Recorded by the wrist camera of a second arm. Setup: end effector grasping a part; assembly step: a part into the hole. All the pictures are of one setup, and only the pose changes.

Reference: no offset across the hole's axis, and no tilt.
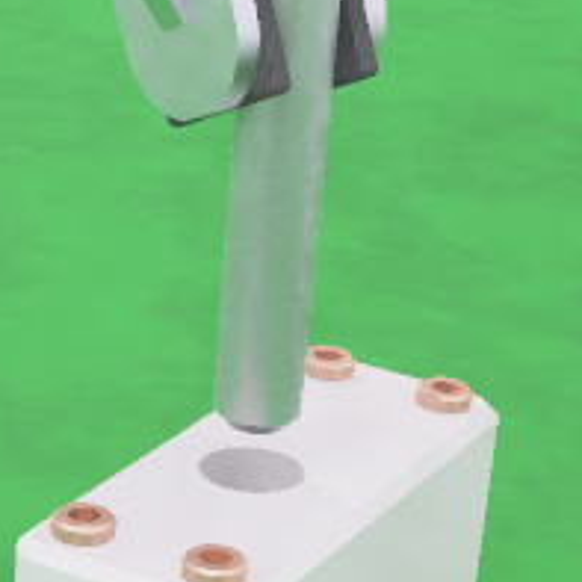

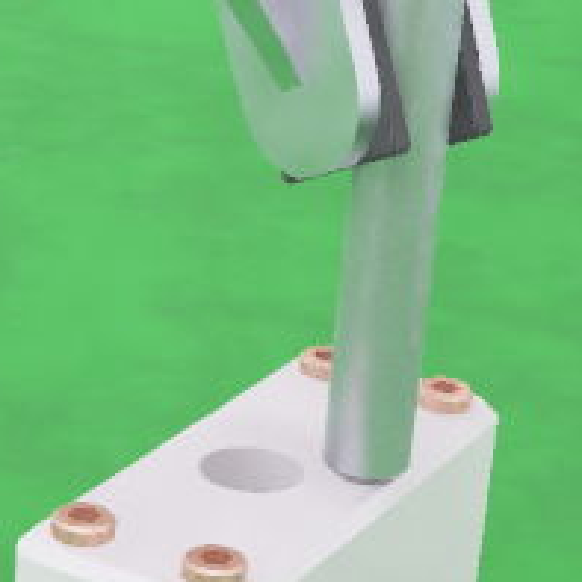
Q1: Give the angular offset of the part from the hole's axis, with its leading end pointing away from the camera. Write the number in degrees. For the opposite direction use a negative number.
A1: 0
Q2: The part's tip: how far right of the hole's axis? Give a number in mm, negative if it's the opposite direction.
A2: +11.0
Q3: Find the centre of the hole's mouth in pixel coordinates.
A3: [251, 469]
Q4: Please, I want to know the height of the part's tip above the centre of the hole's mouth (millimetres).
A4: 0.2

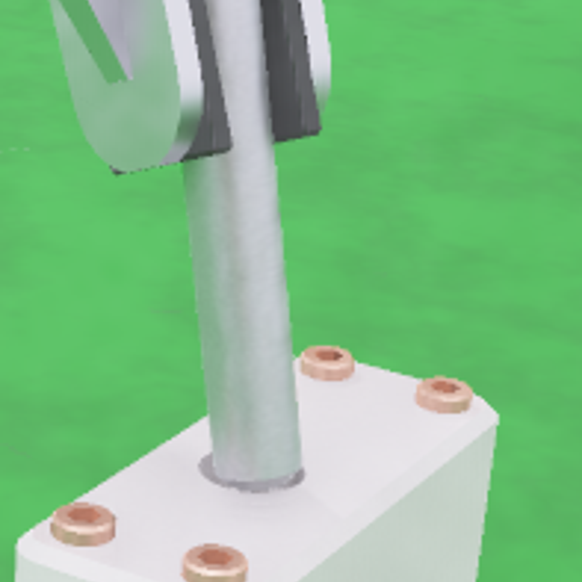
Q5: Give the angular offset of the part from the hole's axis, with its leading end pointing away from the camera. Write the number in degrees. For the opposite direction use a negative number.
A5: -8
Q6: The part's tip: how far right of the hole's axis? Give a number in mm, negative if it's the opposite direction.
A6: +0.9
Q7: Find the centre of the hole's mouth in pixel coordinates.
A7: [251, 469]
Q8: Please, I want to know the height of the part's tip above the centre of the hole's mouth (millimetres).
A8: 0.8
